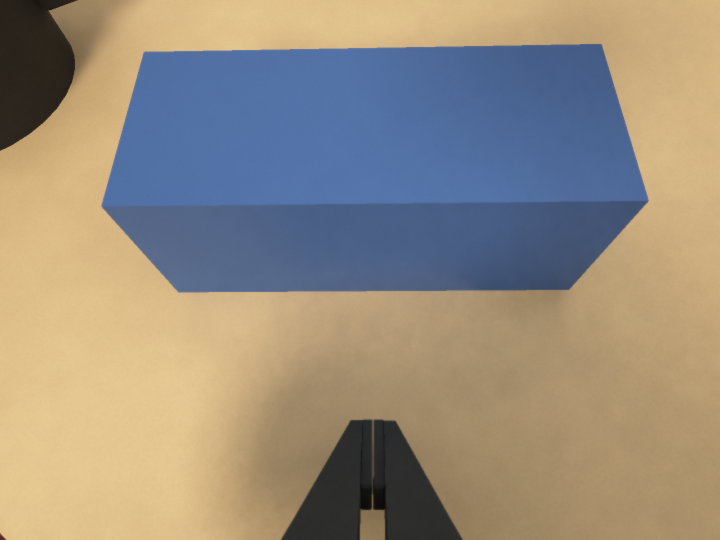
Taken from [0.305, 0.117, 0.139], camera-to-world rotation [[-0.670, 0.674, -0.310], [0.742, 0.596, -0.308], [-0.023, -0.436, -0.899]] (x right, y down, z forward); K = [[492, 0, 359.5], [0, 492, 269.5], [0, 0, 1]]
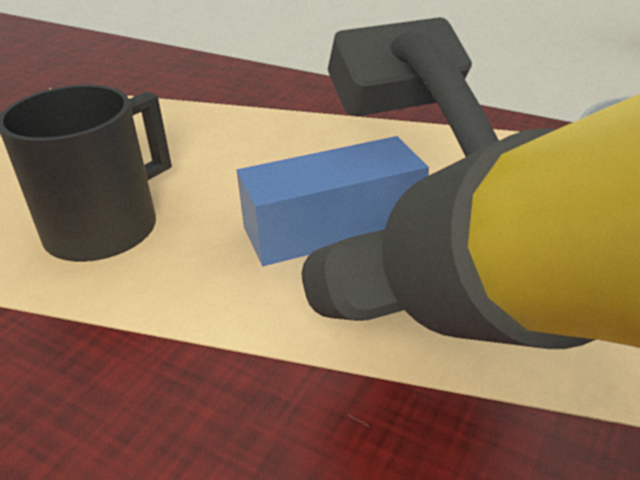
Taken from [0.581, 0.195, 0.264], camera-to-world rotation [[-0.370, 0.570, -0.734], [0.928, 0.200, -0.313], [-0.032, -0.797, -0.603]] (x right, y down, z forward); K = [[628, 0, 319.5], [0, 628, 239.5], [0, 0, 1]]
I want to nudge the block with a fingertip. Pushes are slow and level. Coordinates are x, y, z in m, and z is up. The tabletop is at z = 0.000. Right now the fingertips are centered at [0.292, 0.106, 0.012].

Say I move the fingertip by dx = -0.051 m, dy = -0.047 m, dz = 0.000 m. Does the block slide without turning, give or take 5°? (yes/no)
yes

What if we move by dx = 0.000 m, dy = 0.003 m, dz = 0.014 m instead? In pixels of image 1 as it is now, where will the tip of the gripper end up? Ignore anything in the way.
[384, 430]

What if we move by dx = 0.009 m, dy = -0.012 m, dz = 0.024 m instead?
[297, 406]
